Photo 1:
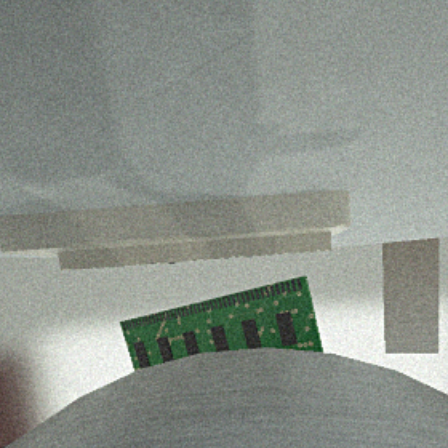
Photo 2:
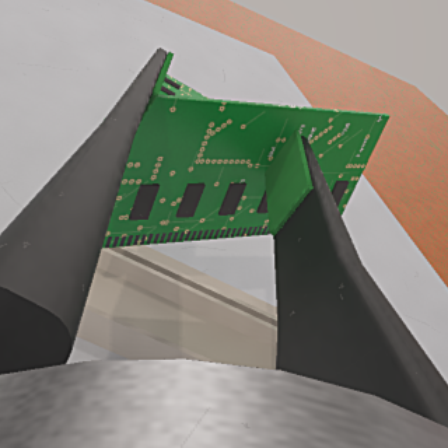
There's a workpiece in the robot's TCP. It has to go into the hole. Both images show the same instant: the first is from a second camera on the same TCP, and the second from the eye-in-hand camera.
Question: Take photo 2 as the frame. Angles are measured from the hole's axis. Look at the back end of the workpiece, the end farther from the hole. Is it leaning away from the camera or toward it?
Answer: Toward it
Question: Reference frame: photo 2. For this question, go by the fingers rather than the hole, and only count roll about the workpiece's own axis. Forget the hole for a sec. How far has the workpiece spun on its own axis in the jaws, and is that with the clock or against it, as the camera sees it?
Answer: 30 degrees against the clock
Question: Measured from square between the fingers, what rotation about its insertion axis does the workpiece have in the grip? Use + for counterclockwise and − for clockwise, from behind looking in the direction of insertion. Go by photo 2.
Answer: 30°
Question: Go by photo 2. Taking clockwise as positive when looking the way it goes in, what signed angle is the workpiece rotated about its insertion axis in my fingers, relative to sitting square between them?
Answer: -30°
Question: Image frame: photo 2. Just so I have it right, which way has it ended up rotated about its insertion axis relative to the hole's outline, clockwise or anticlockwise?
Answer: Anticlockwise
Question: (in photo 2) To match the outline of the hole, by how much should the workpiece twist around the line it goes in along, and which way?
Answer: Clockwise, 30°.
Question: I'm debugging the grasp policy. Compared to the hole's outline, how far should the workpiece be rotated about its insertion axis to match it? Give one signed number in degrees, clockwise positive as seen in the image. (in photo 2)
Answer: 30°
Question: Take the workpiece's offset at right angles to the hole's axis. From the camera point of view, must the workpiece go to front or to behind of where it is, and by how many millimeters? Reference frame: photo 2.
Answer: To front, 8.4 mm
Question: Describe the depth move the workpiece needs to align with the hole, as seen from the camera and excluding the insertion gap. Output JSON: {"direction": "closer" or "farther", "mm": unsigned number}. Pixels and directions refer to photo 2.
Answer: {"direction": "closer", "mm": 8.4}
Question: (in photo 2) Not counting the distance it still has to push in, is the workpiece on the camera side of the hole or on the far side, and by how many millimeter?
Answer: On the far side, 8.4 mm.
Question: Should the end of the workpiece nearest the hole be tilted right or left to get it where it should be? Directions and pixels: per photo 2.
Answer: left
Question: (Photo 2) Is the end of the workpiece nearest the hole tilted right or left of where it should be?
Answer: right
